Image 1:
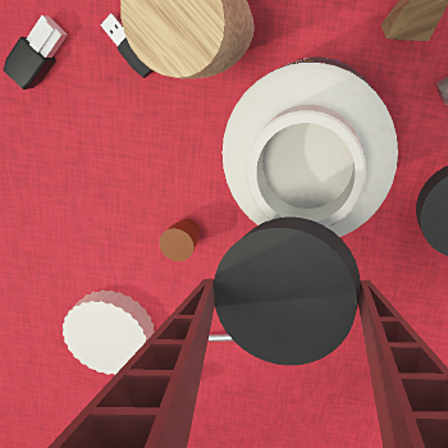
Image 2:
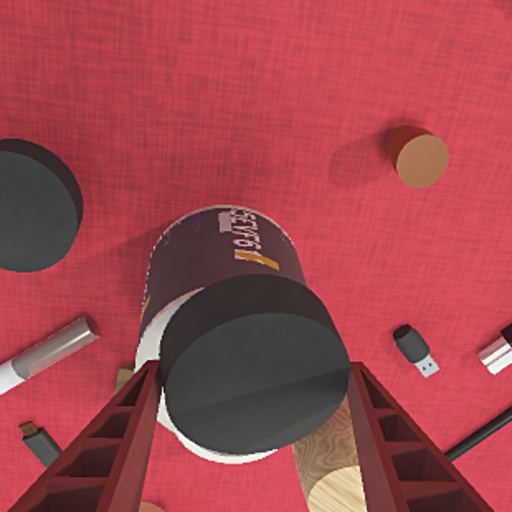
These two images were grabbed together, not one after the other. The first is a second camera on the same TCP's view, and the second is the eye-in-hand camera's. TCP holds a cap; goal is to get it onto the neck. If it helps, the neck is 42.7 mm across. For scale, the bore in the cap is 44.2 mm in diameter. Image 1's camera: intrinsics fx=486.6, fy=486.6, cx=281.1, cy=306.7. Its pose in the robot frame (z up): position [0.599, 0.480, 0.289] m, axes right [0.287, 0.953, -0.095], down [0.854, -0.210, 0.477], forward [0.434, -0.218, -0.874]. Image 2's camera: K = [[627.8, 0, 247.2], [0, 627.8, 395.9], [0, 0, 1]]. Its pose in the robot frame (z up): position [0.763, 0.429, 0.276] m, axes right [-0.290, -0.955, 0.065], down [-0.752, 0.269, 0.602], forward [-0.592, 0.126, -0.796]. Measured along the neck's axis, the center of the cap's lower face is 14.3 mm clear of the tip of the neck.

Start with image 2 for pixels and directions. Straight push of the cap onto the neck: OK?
Not yet. Tilt the cap's rear end 6.4° to the left and 6.9° nearer to the camera, pivoting on its leading end. Shift the cap 5 mm to the left and 36 mm further from the camera. Then slide it straight on.
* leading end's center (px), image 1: x=292, y=283
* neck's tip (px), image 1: x=305, y=175
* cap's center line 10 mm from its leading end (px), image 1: x=287, y=293
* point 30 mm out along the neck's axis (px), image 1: x=300, y=199
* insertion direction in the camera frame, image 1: [0.10, -0.48, 0.87]
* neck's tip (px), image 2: x=235, y=417
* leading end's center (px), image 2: x=247, y=349
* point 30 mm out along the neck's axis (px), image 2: x=240, y=482
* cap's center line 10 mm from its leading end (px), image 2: x=254, y=372
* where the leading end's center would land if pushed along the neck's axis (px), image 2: x=244, y=323
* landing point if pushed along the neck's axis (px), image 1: x=295, y=267
